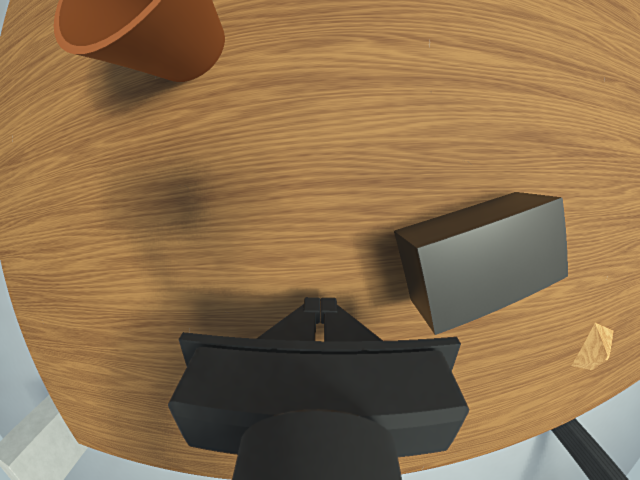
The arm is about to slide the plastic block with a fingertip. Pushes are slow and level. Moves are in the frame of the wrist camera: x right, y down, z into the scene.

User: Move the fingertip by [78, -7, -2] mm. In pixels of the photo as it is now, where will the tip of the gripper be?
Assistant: [455, 288]

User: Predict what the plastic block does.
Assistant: It slides, and turns counterclockwise by about 35° (seen from above).
